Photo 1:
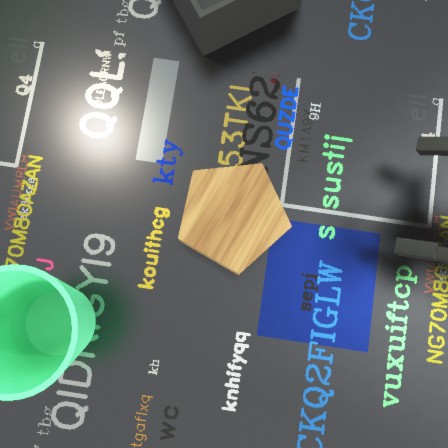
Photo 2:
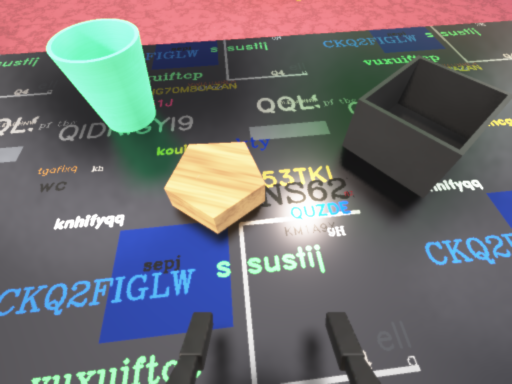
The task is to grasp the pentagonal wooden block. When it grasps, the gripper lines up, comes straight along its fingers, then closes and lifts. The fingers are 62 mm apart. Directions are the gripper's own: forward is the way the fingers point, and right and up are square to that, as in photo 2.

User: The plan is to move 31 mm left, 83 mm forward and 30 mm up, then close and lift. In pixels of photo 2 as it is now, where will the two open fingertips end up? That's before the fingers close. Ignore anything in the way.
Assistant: [189, 214] and [264, 214]

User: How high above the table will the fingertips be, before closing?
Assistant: 10 mm

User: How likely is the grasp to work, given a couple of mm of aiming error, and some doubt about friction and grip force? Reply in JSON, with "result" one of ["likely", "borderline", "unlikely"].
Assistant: {"result": "unlikely"}
